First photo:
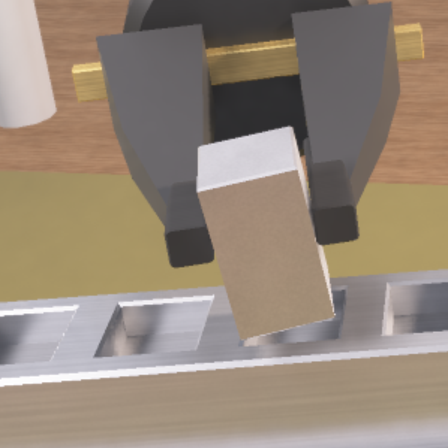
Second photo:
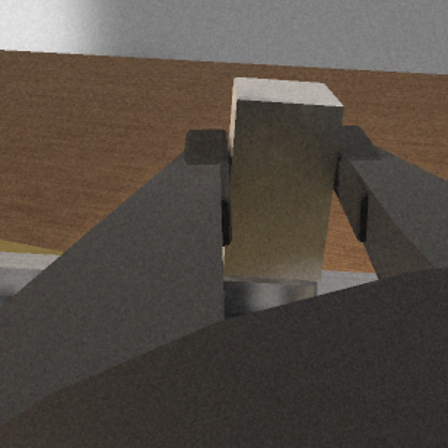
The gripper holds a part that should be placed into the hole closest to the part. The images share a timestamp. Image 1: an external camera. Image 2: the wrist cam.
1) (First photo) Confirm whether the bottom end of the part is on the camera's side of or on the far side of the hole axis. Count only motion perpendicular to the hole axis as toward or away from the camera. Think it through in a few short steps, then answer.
The first photo: bottom at (286, 304), hole at (295, 314)
The second photo: bottom at (267, 257), hole at (263, 306)
Let g be the gap along the axis, d the offset away from the first photo's camera, and s the offset to the right in the first photo
s ≈ -1.9 mm
In the first photo it looks 2.9 mm out along the axis: 0.85 g + 0.53 d = 2.9
In the second photo it looks 12.0 mm out along the axis: 0.83 g - 0.55 d - 0.06 s = 12.0
Solving: g = 8.7 mm, d = -8.5 mm
So: camera's side
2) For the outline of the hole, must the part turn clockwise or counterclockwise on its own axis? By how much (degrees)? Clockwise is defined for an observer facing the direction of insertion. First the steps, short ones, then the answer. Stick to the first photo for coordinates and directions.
Across its bottom, its midline runs from (242, 315) to (329, 294)
Matched to the hole, that would run from (243, 311) to (329, 298)
So it's rolled about 10° counterclockwise
So: 10° clockwise
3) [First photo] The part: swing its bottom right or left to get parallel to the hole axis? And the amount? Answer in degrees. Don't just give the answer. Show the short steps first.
Bottom at (286, 304)
30 mm back along its center line: (258, 203)
If it were straight, that would be at (270, 199)
The difference has a component of 12.1 px left
At about 4.25 px/mm, that's 12.1 / 4.25 = 2.8 mm
Its top leans asin(2.8 / 30) = 5° that way, so its bottom points right
So: 5° left
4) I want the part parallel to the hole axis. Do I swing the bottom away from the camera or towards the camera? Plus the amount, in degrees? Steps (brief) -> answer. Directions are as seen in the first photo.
Bottom at (286, 304)
30 mm back along its center line: (258, 203)
If it were straight, that would be at (270, 199)
The difference has a component of 1.3 px towards the camera
At about 1.86 px/mm, that's 1.3 / 1.86 = 0.7 mm
Its top leans asin(0.7 / 30) = 1° that way, so its bottom points away from the camera
So: 1° towards
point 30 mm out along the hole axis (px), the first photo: (280, 213)
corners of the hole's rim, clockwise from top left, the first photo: (255, 293), (345, 287), (337, 337), (241, 344)
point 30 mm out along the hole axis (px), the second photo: (263, 192)
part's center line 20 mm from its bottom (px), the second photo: (275, 183)
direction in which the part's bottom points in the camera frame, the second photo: [-0.08, 0.95, 0.30]
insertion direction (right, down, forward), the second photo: [0.02, 0.94, 0.33]
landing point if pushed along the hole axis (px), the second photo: (267, 287)
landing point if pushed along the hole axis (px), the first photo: (290, 333)
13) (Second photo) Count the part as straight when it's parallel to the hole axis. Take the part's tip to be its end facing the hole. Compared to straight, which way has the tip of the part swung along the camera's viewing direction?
Toward the camera
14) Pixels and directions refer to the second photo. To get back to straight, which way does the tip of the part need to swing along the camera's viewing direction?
Away from the camera
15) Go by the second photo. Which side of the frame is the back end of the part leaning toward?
Right
